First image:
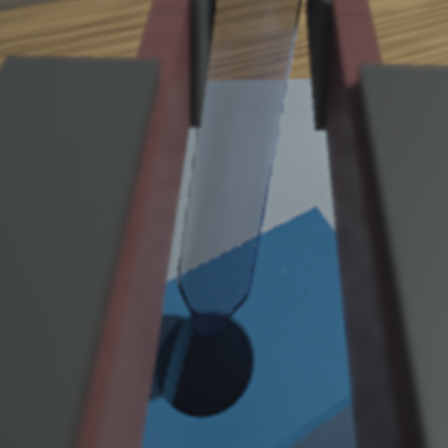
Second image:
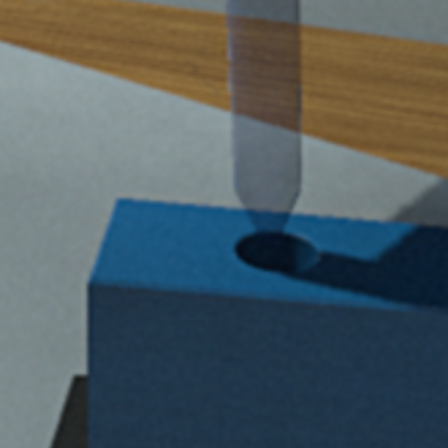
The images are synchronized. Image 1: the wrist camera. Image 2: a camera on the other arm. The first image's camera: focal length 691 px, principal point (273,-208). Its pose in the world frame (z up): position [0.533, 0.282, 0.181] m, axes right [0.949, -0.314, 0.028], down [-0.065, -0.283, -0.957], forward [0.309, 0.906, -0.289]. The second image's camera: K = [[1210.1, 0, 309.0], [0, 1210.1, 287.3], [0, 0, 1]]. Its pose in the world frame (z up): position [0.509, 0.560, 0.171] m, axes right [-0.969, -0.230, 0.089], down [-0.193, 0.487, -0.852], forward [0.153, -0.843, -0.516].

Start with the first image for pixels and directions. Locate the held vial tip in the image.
(206,327)
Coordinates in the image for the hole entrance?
(204,360)
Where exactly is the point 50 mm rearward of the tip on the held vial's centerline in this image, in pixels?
(245,81)
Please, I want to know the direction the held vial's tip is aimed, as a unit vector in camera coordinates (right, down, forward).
[-0.14, 0.95, 0.28]
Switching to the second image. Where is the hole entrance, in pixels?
(277,250)
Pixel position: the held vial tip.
(269,241)
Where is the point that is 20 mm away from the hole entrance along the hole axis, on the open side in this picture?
(285,155)
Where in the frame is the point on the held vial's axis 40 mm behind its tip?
(263,32)
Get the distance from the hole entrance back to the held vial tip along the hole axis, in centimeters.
0.32 cm
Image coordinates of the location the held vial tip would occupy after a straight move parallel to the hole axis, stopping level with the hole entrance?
(268,256)
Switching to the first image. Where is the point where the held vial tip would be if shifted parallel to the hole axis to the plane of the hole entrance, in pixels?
(206,341)
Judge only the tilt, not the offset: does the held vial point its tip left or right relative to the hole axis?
left
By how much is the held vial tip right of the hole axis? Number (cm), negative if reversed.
0.04
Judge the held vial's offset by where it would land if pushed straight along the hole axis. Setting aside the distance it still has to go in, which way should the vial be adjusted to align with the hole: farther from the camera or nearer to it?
Nearer
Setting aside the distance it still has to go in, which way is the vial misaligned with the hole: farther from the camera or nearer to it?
Farther
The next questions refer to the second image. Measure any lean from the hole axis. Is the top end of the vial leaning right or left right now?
Left
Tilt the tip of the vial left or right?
Left
